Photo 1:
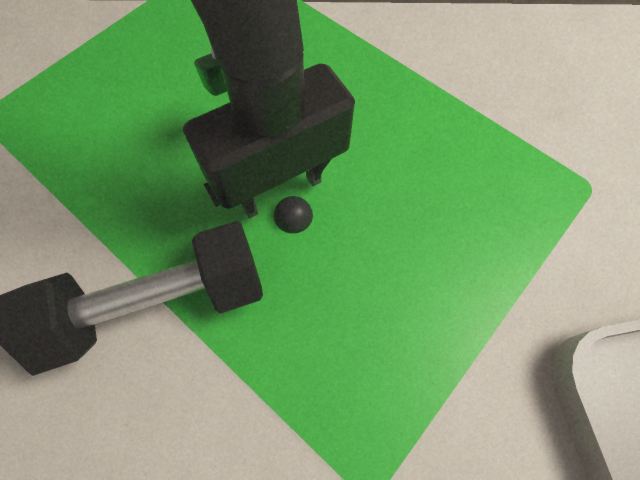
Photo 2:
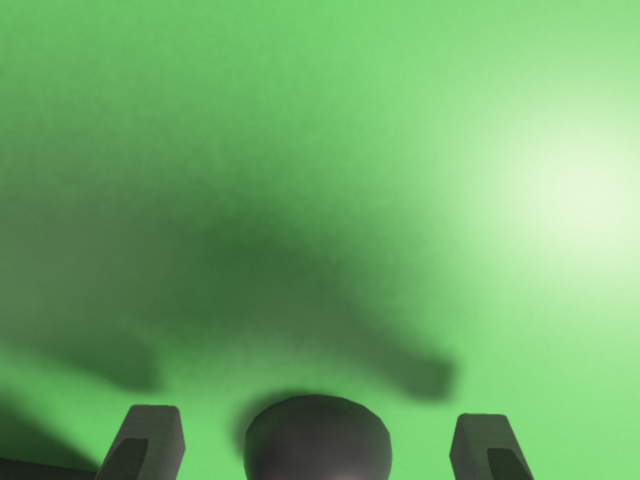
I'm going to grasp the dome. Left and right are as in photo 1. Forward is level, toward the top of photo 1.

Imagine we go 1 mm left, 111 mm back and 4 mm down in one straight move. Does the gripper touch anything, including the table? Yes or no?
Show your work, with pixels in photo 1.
Path of the gripper's tip: (282, 194) to (277, 317)
Height above the table: 11 mm to 6 mm
After 18 mm, a finger hits the dumbbell at (240, 225).
Answer: Yes
